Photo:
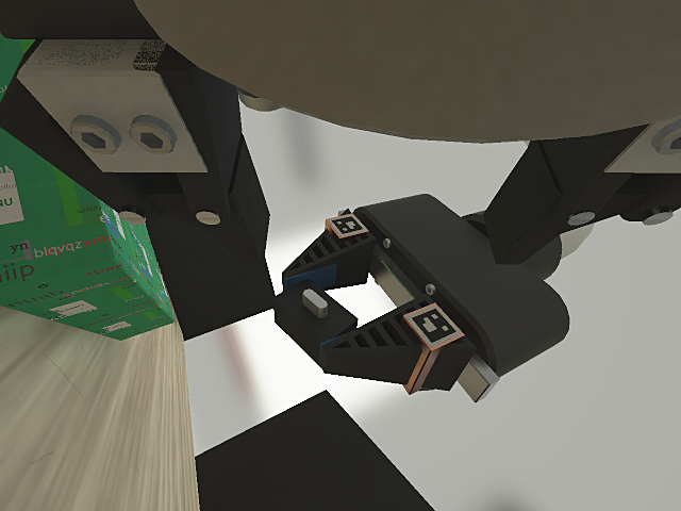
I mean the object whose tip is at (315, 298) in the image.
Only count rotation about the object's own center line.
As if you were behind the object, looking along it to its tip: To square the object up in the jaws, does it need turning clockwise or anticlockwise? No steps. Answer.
anticlockwise
